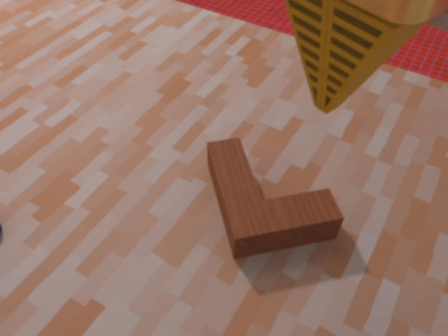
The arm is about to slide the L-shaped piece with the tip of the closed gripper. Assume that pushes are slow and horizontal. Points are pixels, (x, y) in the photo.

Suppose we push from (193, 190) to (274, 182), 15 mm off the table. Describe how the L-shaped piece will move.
It slides, and turns clockwise by about 35° (seen from above).

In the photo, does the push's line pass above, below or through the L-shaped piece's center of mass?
Above it

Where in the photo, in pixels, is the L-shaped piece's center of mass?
(258, 202)

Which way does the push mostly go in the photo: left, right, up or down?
right
